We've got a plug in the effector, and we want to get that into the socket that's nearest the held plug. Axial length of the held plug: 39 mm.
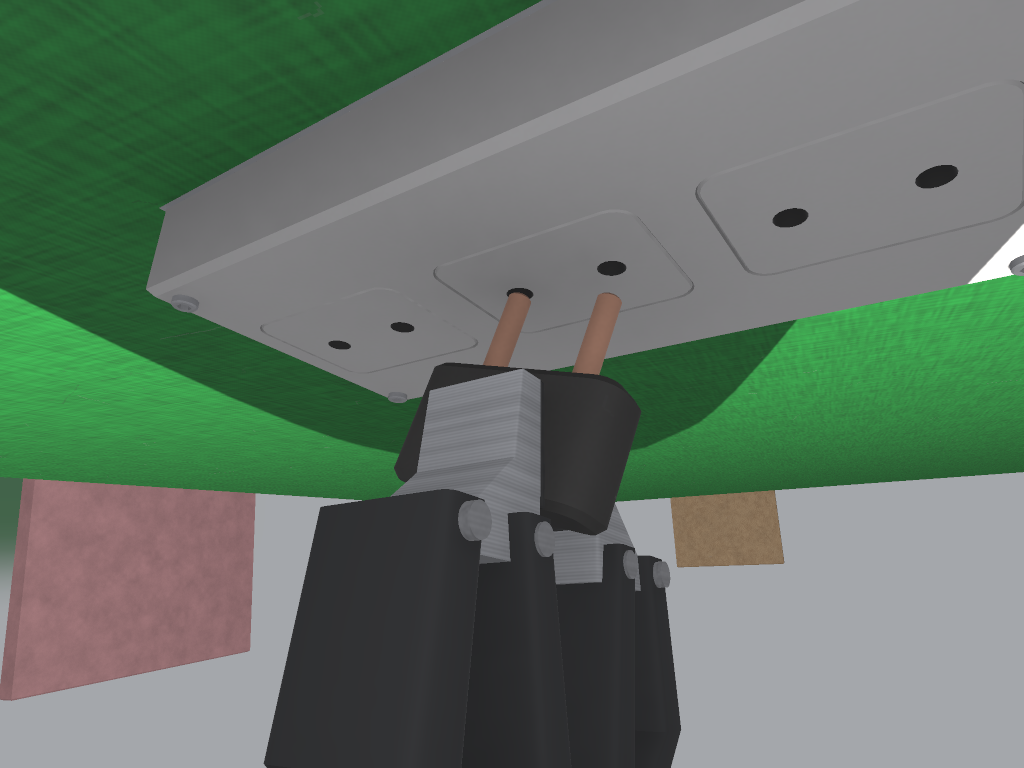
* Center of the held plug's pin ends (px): (563,297)
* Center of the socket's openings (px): (563,281)
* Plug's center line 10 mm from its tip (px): (546,346)
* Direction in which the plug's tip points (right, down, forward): [0.32, -0.89, 0.31]
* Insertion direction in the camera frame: [0.04, -0.93, 0.36]
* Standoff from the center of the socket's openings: 3 mm
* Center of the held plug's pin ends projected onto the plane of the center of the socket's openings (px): (563,282)
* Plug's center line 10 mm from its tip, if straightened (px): (562,348)

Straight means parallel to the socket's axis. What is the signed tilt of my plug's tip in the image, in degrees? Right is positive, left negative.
17°

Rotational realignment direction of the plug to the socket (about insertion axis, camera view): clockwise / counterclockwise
counterclockwise
